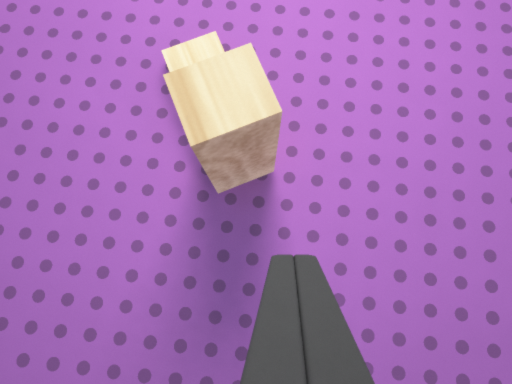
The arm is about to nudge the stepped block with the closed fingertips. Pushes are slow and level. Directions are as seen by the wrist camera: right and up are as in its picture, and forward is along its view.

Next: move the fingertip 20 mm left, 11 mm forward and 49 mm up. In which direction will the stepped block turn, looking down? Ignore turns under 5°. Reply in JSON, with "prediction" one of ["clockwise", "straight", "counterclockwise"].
{"prediction": "straight"}

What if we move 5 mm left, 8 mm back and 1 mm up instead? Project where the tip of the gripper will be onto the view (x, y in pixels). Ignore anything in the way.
(277, 267)

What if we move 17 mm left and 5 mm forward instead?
(238, 260)

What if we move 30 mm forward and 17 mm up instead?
(284, 205)

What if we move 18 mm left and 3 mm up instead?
(236, 254)
